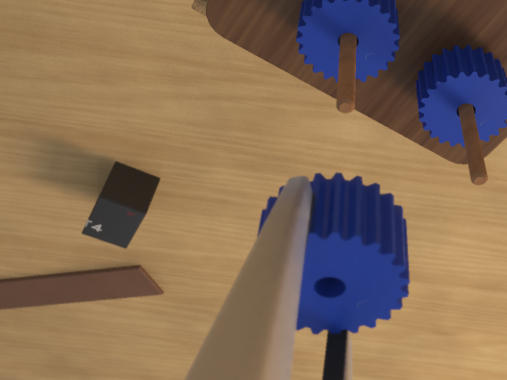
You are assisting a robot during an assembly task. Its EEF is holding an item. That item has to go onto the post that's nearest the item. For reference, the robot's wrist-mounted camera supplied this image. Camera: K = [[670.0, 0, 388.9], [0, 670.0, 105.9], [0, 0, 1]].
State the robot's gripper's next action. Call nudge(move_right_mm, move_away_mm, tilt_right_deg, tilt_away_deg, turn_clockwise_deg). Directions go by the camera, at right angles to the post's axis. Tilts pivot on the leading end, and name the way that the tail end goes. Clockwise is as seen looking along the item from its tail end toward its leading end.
nudge(1.5, -0.8, 0, 0, 0)
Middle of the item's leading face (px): [333, 226]
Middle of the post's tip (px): [345, 107]
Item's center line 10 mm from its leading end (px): [331, 261]
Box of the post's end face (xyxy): [339, 103, 351, 112]
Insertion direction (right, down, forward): [-0.03, -0.60, 0.80]
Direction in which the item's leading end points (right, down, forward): [-0.02, -0.60, 0.80]
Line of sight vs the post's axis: 37 degrees
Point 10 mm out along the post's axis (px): [344, 130]
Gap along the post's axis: 43 mm
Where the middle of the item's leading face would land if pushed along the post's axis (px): [339, 109]
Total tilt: 1 degree
